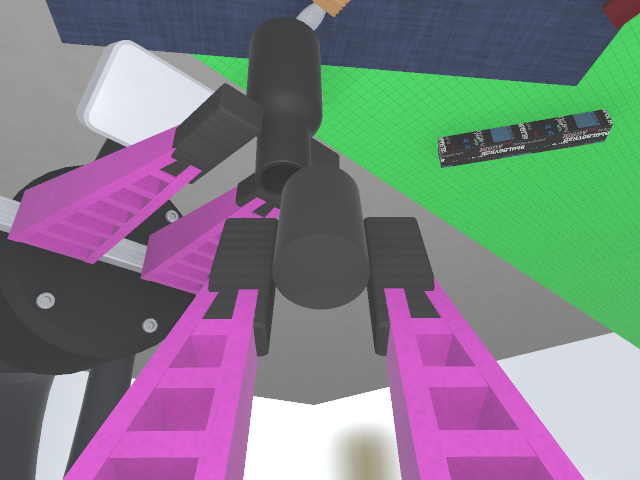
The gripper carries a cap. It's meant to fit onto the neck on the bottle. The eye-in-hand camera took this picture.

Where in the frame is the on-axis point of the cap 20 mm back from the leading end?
(321, 257)

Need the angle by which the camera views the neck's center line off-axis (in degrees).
52°

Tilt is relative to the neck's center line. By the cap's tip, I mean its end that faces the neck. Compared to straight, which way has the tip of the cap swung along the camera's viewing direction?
Away from the camera

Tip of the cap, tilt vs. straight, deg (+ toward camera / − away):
-24°

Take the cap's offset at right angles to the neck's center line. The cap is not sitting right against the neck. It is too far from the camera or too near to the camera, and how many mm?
Too far from the camera, by 2.4 mm.

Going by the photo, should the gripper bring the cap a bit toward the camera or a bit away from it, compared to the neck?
A bit toward the camera, 2.4 mm.

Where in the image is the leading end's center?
(320, 199)

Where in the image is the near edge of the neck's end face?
(281, 161)

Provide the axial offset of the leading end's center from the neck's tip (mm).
3.3 mm

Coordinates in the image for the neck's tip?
(283, 179)

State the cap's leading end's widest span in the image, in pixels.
78 px

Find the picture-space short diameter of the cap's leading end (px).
67 px

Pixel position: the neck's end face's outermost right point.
(311, 179)

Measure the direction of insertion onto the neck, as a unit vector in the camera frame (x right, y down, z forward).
[-0.03, -0.87, 0.50]

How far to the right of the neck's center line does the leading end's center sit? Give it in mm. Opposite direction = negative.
+7.8

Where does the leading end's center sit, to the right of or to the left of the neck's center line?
Right

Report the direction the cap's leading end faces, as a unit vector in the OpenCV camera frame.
[0.00, -0.59, 0.81]

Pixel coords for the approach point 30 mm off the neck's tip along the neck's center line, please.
(281, 315)

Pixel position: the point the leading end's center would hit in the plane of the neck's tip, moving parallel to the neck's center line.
(320, 186)

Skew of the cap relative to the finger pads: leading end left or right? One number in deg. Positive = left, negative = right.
0

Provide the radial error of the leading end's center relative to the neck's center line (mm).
8.1 mm
